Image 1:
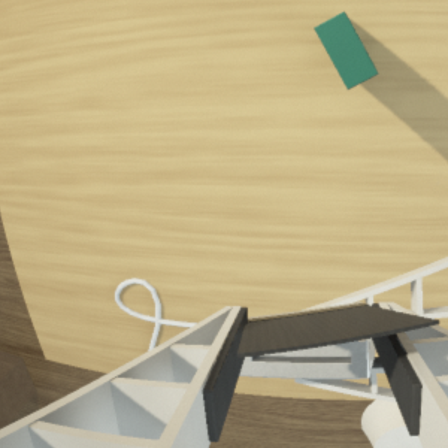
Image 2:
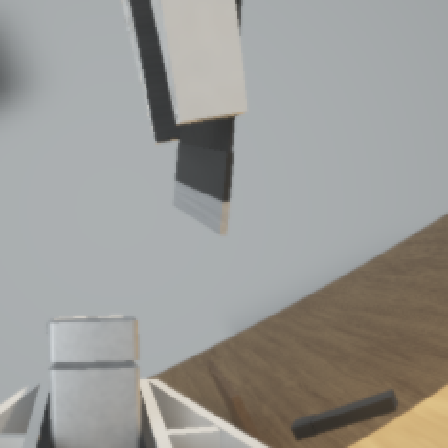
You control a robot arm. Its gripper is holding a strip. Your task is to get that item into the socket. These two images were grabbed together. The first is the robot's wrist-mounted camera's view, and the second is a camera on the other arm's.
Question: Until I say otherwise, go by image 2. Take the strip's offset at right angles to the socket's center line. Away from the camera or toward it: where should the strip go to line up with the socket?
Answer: Away from it
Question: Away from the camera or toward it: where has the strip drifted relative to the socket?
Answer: Toward it
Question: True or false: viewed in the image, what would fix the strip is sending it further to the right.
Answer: False
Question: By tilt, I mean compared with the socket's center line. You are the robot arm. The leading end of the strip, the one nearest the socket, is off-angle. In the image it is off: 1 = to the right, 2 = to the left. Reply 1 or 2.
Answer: 2
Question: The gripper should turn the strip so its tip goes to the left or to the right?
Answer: So the tip goes to the right.
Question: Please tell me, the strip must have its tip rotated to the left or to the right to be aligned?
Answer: To the right.
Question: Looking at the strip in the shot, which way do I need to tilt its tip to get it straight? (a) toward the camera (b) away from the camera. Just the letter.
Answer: a
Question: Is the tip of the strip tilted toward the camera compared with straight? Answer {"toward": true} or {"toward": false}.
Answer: {"toward": false}
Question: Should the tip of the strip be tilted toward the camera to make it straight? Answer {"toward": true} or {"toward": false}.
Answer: {"toward": true}
